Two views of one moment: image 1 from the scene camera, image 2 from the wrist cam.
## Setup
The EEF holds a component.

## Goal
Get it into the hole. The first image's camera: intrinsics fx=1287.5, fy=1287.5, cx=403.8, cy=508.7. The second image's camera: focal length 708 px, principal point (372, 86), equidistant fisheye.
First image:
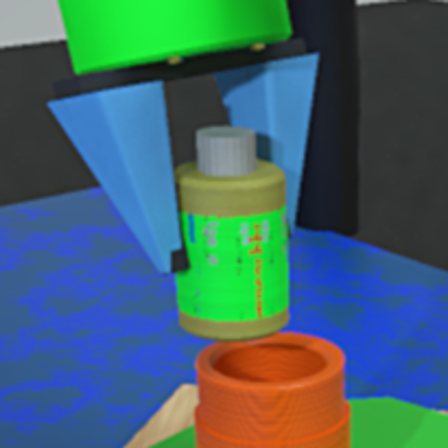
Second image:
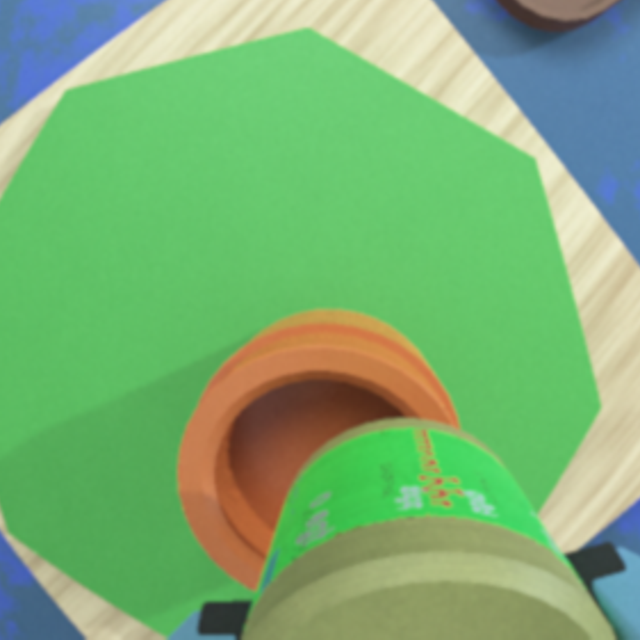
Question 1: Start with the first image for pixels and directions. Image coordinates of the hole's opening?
(270, 358)
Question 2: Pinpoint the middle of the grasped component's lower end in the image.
(234, 325)
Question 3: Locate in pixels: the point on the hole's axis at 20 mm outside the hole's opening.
(268, 305)
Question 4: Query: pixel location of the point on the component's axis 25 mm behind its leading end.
(231, 254)
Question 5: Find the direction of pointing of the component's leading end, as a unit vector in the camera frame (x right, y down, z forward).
[-0.02, 0.89, 0.46]
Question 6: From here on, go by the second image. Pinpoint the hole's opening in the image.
(321, 485)
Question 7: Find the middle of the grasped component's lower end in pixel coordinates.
(402, 524)
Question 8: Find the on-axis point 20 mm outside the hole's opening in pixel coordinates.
(316, 525)
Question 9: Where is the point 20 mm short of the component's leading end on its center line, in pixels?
(409, 578)
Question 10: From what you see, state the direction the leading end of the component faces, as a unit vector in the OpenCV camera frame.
[-0.01, 0.22, 0.98]
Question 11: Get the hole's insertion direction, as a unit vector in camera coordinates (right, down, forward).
[-0.03, 0.23, 0.97]
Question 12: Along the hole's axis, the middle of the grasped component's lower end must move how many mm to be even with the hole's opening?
15.3 mm
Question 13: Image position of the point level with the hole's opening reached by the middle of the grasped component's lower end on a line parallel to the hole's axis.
(396, 493)
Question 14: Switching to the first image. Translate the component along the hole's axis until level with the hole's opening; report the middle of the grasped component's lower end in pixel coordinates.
(236, 366)
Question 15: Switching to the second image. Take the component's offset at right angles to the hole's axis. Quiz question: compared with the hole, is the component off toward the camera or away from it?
Away from it
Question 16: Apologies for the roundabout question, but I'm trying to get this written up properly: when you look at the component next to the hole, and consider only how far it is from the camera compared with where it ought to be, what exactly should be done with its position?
Move it closer to the camera
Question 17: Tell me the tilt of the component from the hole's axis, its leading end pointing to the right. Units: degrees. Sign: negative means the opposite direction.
+1
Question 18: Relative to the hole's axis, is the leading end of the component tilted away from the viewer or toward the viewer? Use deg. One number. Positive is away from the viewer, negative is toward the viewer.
-1
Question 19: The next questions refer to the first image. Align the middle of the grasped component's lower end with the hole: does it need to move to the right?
Yes
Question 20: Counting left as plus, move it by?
-12.0 mm
